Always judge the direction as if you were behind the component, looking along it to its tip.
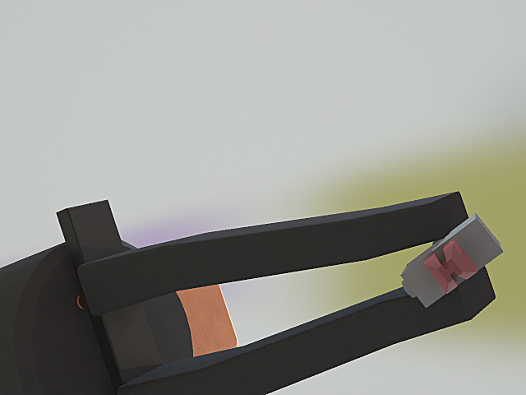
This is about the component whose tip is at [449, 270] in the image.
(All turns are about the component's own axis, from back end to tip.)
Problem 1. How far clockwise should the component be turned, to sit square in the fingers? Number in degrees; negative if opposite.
-19

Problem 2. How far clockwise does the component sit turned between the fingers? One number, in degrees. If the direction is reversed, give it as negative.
19

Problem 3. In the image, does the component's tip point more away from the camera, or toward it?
Toward
